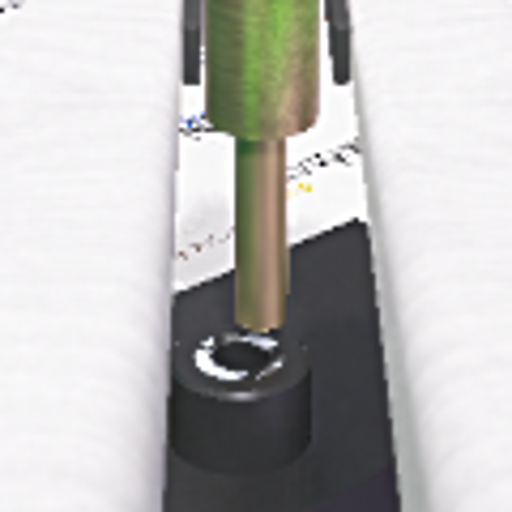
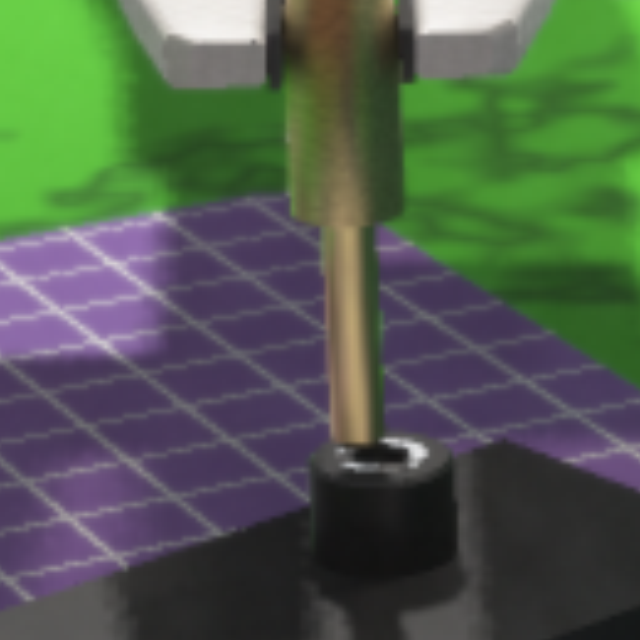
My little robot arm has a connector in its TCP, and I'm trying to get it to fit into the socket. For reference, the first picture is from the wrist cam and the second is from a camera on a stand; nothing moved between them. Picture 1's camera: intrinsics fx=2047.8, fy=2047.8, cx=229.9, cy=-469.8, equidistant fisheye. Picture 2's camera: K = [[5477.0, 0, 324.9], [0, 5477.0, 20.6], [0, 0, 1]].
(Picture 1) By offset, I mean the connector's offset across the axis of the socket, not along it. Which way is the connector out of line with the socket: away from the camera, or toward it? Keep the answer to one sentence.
It is out of line away from the camera.

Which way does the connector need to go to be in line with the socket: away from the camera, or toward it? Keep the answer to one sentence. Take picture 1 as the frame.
It needs to go toward the camera.

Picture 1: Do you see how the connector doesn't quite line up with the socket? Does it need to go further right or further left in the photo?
It needs to go further left.
